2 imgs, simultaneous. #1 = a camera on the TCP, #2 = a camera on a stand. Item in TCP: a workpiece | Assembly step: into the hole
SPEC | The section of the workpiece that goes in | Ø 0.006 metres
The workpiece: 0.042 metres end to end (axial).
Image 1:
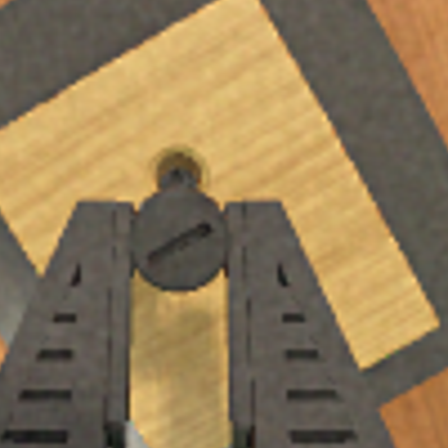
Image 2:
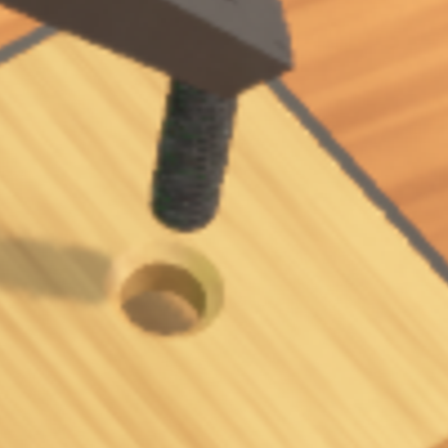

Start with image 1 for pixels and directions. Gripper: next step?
It's lined up and straight, so push it straight in.
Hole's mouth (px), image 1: (178, 177)
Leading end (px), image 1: (178, 187)
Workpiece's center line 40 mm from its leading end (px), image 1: (179, 239)
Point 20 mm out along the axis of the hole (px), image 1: (178, 195)
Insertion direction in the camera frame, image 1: [0.00, -0.21, 0.98]
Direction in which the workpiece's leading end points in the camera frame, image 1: [0.00, -0.22, 0.98]
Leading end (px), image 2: (183, 206)
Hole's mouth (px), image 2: (165, 289)
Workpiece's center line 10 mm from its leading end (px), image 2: (196, 133)
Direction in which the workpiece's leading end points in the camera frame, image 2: [-0.05, 0.50, 0.86]
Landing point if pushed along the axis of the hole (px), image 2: (166, 290)
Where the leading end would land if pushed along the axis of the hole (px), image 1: (178, 176)
